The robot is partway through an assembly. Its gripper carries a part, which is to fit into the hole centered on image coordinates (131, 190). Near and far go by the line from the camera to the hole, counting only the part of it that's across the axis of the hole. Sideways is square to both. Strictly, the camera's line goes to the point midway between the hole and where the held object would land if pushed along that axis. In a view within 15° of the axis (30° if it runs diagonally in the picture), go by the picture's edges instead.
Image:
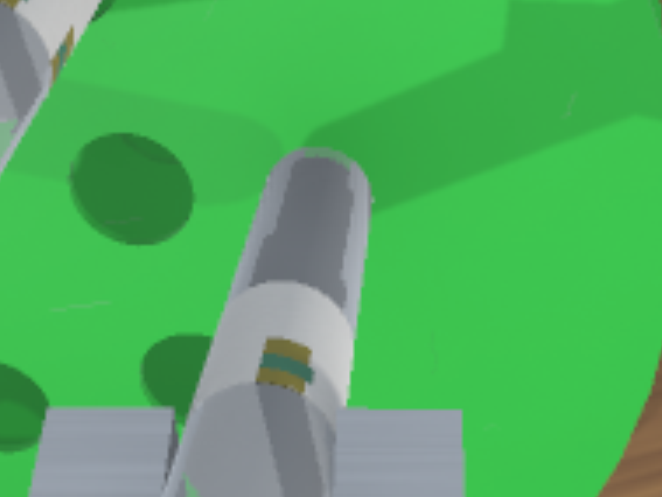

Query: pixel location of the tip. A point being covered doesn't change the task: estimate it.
(318, 196)
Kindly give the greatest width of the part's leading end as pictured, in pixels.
98 px
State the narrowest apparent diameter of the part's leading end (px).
93 px
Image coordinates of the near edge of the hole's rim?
(147, 137)
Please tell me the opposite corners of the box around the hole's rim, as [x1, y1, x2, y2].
[68, 133, 193, 245]
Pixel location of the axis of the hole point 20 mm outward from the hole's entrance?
(93, 279)
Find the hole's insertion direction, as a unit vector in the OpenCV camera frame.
[0.04, -0.63, 0.78]
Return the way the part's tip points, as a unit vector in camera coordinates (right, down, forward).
[-0.01, -0.48, 0.88]
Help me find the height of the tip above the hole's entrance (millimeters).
5.8 mm
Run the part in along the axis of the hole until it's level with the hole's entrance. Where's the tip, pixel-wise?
(324, 173)
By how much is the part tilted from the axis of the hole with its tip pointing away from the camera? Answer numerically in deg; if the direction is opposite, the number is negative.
11
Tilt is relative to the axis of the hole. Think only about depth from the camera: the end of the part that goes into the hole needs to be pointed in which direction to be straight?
Toward the camera
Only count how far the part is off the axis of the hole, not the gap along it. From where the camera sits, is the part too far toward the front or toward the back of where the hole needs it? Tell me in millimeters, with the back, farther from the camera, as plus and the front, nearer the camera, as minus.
-11.0 mm
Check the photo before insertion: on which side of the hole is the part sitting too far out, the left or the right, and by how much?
The right, 20.1 mm
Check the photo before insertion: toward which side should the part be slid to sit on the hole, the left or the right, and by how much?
The left, 20.1 mm
